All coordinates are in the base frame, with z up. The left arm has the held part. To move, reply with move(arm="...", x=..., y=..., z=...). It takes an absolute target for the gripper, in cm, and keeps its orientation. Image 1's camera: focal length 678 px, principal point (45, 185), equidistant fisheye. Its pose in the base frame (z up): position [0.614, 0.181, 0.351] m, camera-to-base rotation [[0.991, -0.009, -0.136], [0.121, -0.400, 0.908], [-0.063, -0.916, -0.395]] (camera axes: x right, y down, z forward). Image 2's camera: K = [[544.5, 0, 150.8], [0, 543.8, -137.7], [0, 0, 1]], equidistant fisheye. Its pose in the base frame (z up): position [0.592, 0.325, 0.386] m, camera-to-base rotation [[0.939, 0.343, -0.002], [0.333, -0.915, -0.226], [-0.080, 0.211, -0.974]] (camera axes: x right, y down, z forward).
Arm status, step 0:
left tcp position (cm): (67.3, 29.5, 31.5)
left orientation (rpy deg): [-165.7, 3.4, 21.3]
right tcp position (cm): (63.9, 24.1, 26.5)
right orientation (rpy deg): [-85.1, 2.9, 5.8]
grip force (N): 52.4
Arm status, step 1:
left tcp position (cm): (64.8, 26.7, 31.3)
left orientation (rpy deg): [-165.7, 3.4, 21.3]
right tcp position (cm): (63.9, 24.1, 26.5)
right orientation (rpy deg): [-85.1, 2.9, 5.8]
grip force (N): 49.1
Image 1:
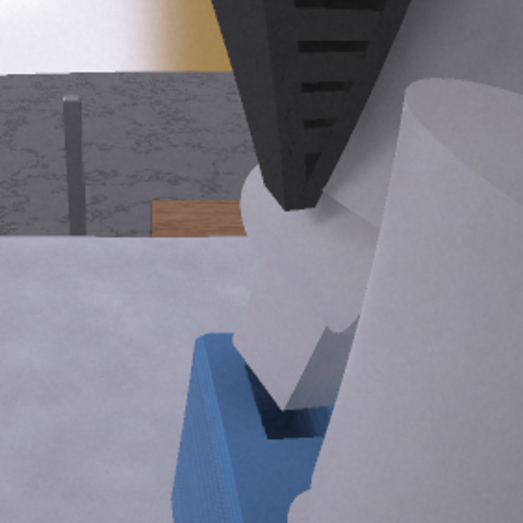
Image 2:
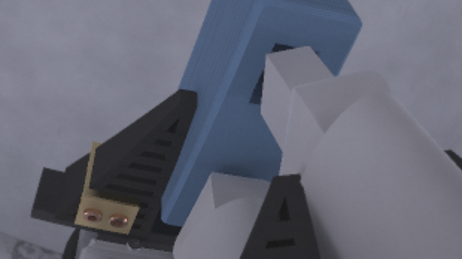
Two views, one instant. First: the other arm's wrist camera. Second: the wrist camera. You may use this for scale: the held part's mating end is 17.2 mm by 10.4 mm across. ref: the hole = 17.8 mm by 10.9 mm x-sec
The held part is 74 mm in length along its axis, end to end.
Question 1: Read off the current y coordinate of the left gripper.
26.7 cm
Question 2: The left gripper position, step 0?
(67.3, 29.5, 31.5)
